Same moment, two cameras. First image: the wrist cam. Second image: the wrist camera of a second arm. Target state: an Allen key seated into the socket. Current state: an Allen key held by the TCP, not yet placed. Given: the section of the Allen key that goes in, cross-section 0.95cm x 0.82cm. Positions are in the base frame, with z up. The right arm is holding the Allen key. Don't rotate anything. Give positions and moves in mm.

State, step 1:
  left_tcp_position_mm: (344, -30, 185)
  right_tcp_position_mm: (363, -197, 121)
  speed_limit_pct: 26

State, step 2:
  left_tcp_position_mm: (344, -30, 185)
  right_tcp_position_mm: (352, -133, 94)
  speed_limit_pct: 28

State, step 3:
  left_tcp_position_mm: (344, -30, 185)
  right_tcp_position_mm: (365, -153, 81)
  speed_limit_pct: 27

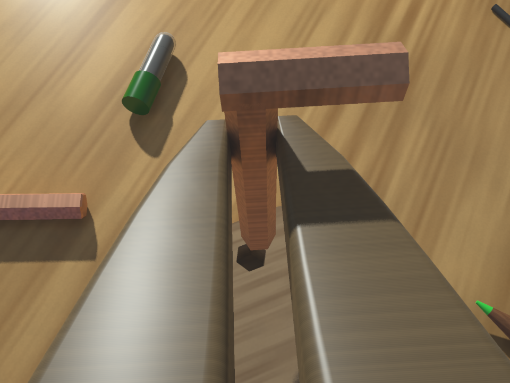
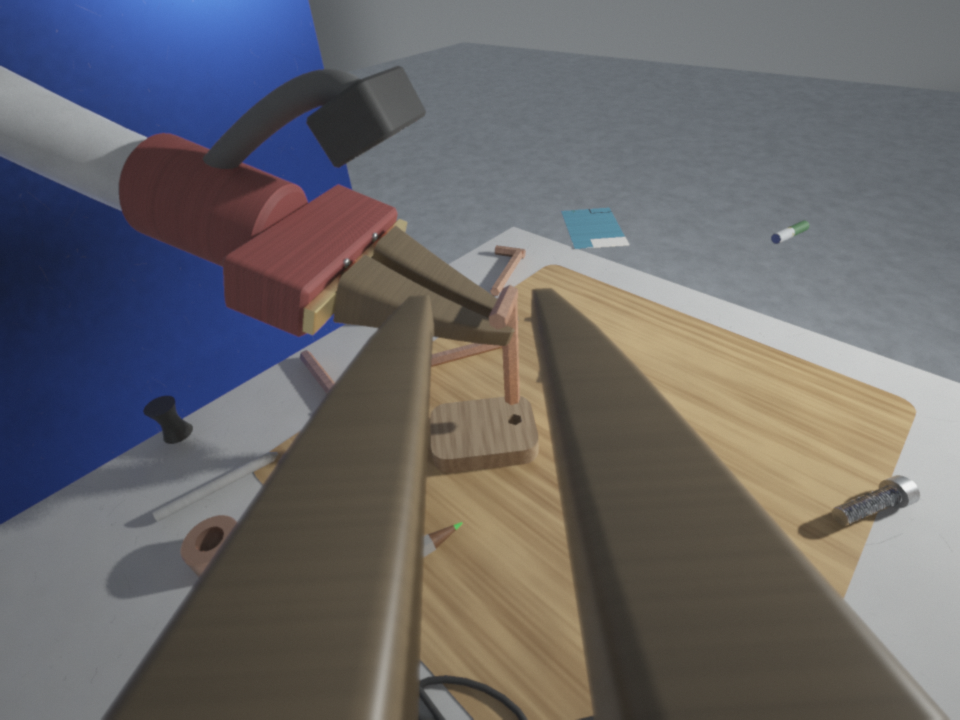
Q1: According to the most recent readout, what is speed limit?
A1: 27%
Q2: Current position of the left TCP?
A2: (344, -30, 185)
